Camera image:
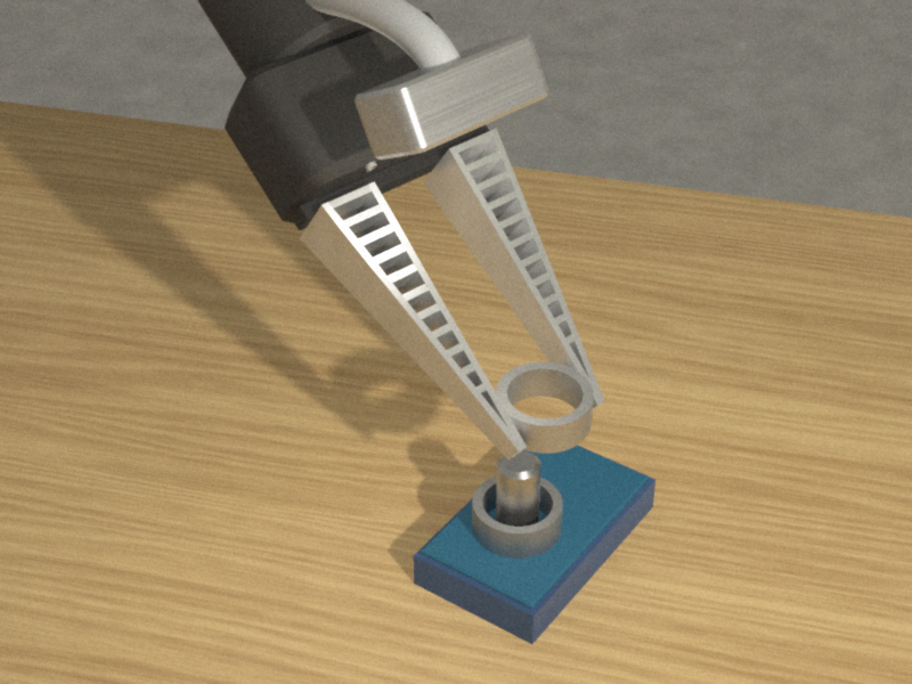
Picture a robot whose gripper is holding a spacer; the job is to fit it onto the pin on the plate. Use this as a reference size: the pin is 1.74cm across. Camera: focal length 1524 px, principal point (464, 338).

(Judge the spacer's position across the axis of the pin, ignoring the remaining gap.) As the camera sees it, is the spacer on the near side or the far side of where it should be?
the near side
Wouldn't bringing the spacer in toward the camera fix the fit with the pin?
No
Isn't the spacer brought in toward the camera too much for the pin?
Yes
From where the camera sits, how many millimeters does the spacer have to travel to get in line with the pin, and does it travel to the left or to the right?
8.6 mm, to the left
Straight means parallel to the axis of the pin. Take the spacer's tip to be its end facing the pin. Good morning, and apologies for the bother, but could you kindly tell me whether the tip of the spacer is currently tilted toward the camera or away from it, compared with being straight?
Away
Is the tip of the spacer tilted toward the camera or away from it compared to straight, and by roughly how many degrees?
Away from the camera, 3°
